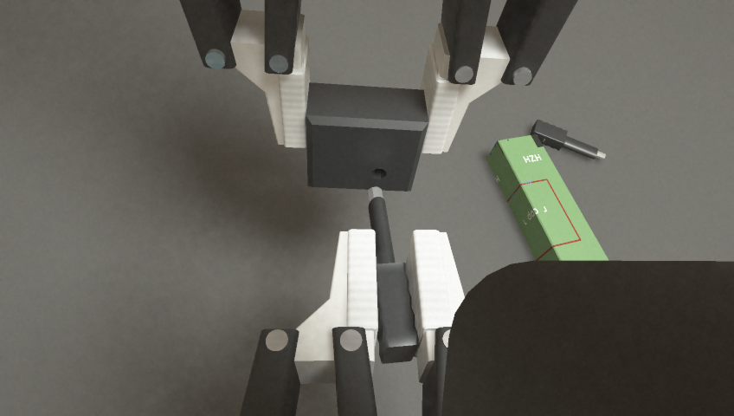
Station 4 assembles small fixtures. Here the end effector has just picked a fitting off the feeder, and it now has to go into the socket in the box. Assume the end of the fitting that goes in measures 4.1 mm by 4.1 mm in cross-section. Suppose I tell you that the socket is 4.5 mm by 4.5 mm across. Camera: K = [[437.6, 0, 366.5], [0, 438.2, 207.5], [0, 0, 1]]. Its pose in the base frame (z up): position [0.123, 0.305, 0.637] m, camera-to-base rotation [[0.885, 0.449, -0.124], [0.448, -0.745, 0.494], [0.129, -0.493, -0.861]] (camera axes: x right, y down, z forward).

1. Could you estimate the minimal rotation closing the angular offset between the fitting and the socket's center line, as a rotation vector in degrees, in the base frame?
[-1, -1, -5]

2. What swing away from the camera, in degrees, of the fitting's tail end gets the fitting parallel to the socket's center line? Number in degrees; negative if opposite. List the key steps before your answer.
Leading end at (374, 191)
30 mm back along its center line: (388, 281)
If it were straight, that would be at (377, 280)
The difference has a component of 2.0 px away from the camera
At about 1.85 px/mm, that's 2.0 / 1.85 = 1.1 mm
Its tail end leans asin(1.1 / 30) = 2° that way, so its leading end points towards the camera
Final answer: -2

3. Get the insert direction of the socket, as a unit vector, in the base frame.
[-0.45, 0.88, -0.14]

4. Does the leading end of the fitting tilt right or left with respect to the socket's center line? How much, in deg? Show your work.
Leading end at (374, 191)
30 mm back along its center line: (388, 281)
If it were straight, that would be at (377, 280)
The difference has a component of 10.5 px right
At about 3.86 px/mm, that's 10.5 / 3.86 = 2.7 mm
Its tail end leans asin(2.7 / 30) = 5° that way, so its leading end points left
Final answer: 5° left

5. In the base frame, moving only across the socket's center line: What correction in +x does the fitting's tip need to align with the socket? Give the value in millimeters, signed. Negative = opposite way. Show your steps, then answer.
Move right ≈ 1.5 mm, along [0.87, 0.47, 0.17]
Move away from the camera ≈ -0.8 mm, along [0.22, -0.05, -0.98]
x: 1.5 × 0.87 + -0.8 × 0.22 = 1.1 mm
Final answer: +1.1

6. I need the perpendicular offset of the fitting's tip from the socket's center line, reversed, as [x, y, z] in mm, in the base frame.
[1.2, 0.8, 1.1]

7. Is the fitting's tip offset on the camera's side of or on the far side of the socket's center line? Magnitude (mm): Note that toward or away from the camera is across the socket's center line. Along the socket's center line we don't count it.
0.8 mm to the far side

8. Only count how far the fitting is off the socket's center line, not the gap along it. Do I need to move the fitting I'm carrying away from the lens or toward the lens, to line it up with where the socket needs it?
I need to move it toward the lens.

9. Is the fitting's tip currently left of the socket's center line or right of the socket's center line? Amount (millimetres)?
1.5 mm left

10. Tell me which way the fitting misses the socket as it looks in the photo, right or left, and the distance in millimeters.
Left, 1.5 millimeters
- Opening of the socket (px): (378, 173)
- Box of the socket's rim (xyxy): [371, 168, 386, 178]
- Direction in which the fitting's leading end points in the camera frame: [-0.11, -0.81, 0.58]
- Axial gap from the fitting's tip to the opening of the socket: 6.1 mm
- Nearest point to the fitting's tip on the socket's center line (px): (379, 189)
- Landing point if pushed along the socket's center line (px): (374, 175)
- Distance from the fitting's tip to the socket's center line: 1.8 mm
